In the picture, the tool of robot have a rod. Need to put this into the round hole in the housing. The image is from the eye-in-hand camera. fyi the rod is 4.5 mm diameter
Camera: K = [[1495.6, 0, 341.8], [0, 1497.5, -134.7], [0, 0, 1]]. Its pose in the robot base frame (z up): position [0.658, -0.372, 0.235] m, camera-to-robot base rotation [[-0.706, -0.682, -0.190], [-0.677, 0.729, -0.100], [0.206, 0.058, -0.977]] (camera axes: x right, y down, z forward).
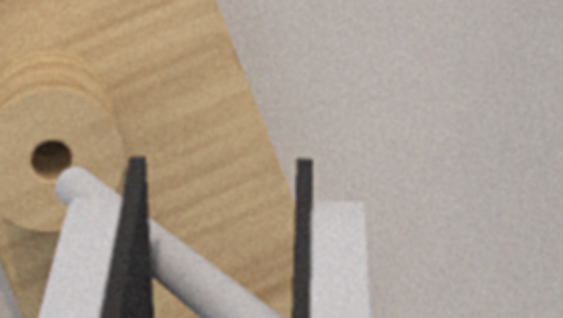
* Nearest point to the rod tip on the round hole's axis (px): (54, 199)
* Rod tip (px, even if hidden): (72, 184)
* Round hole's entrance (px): (51, 160)
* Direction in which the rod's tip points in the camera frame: [-0.48, -0.07, 0.87]
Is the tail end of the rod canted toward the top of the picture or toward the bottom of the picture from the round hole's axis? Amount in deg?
1° down
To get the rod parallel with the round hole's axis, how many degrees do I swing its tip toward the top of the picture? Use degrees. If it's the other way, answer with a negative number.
-1
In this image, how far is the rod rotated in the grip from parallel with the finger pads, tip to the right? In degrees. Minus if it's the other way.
-28
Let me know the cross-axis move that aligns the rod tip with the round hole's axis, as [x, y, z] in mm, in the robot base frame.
[0.4, 2.6, 0.0]
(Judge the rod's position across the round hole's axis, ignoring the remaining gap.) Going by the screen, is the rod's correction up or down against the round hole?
The correction is down on the screen.
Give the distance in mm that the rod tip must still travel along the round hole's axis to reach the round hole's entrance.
Unclear when looking along the axis: about 5 to 26 mm. A look from the side would help.
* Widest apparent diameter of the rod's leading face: 29 px
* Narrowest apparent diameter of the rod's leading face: 25 px
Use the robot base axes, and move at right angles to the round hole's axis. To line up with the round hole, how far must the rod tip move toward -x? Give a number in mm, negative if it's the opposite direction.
-0.4
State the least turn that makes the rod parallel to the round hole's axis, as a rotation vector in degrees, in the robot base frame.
[-11, 13, 0]
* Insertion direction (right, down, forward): [-0.21, -0.06, 0.98]
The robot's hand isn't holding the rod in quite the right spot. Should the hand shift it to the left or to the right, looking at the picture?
It should shift it to the left.
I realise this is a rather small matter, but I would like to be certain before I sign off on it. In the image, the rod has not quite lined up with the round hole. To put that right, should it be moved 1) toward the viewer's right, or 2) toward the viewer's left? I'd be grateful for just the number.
2
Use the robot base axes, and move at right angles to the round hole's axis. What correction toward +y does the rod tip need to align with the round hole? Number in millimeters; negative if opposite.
2.6
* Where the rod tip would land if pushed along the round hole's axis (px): (68, 147)
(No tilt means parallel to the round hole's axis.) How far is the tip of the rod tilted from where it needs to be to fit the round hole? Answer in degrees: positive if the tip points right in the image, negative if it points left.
-17°
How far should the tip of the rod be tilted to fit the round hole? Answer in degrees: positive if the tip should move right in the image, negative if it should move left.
+17°
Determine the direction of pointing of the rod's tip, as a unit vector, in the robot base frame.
[0.23, 0.19, -0.96]
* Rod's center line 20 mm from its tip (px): (134, 233)
